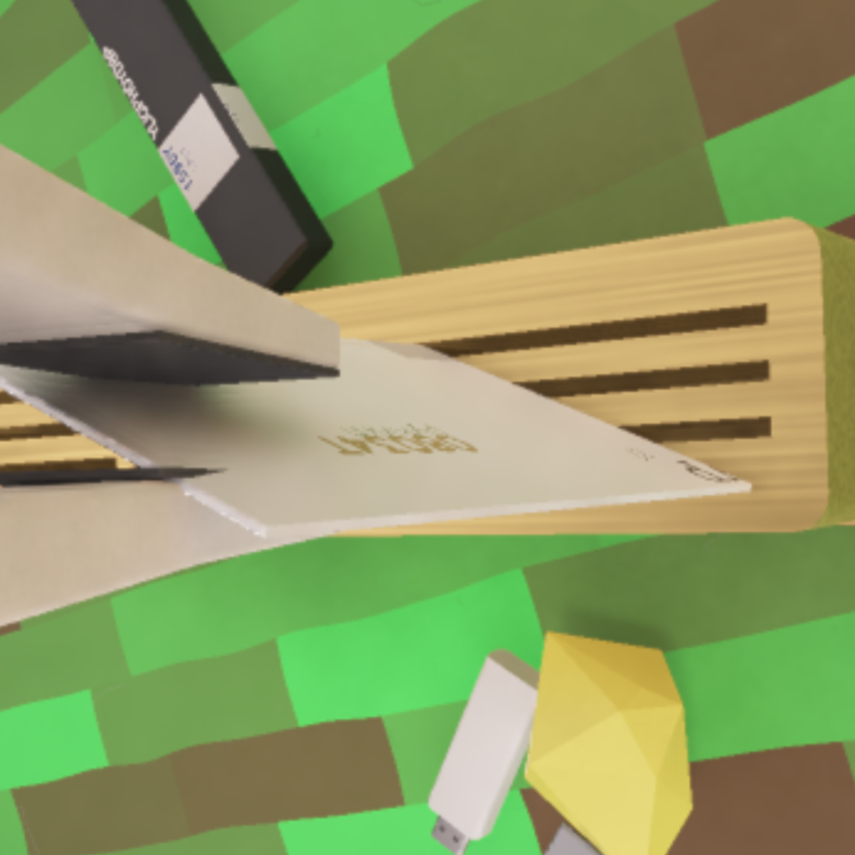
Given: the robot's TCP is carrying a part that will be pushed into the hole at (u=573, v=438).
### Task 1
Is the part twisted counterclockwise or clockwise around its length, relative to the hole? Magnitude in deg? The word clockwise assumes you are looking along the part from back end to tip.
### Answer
clockwise, 23.5°

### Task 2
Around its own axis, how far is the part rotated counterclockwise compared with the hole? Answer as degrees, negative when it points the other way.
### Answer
-23.5

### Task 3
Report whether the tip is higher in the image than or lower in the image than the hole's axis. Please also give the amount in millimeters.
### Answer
higher, 3.4 mm

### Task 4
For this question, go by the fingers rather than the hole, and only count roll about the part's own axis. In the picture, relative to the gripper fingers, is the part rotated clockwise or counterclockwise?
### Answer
It's rotated clockwise.

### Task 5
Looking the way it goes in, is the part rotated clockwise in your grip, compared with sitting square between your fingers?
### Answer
Yes

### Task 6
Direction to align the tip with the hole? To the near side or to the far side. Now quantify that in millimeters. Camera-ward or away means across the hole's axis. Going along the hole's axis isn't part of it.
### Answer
far side, 0.5 mm

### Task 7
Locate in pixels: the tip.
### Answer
[572, 412]

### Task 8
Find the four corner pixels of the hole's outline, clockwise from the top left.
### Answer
[408, 438], [771, 416], [771, 437], [409, 456]

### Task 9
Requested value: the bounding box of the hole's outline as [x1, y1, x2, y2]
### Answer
[408, 416, 771, 456]

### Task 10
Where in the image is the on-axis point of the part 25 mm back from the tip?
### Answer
[465, 410]

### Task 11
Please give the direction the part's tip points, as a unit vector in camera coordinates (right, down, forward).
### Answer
[0.58, -0.06, 0.81]

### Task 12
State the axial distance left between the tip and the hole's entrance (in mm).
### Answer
1.2 mm

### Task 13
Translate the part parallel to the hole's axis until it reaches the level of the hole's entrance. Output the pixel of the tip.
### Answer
[577, 412]
